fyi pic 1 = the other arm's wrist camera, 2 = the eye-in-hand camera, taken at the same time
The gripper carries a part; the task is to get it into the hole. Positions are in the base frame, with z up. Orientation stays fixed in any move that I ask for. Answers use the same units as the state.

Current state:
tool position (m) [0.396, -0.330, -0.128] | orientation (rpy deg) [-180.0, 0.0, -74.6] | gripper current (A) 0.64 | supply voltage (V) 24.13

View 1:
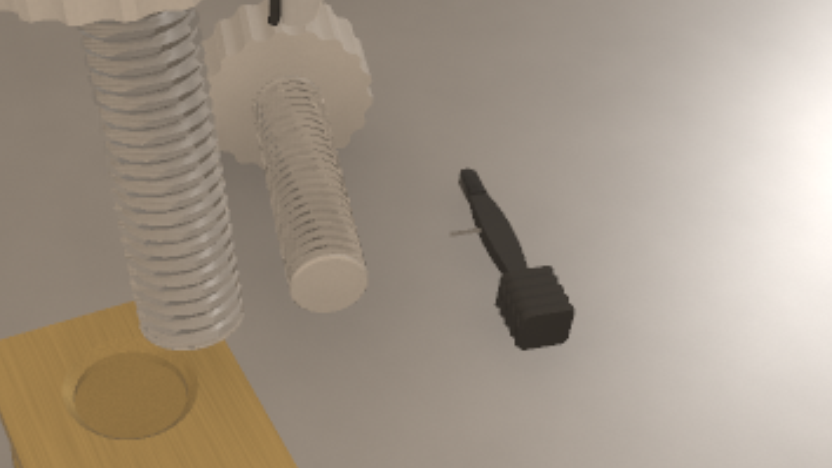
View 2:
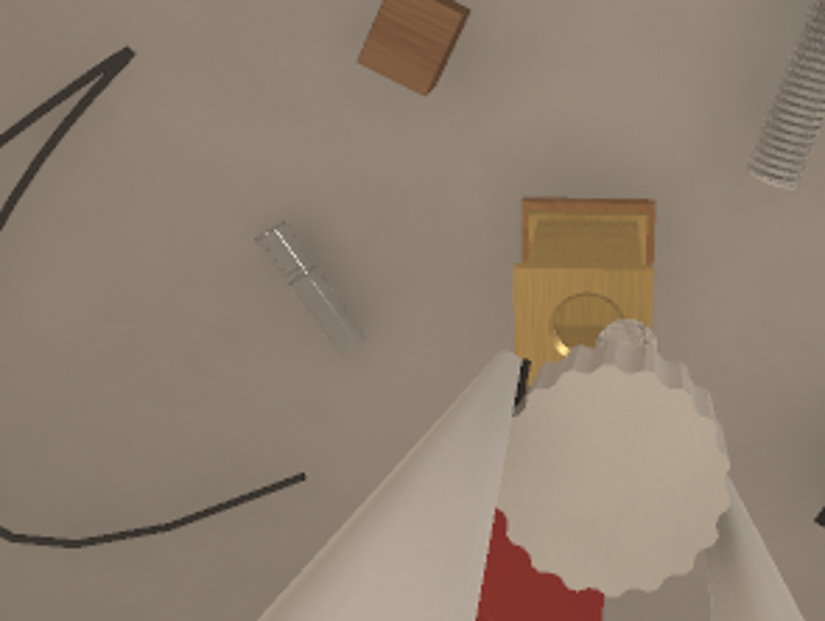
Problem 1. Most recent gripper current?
0.64 A
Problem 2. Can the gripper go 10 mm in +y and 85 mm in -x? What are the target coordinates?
[0.311, -0.320, -0.128]
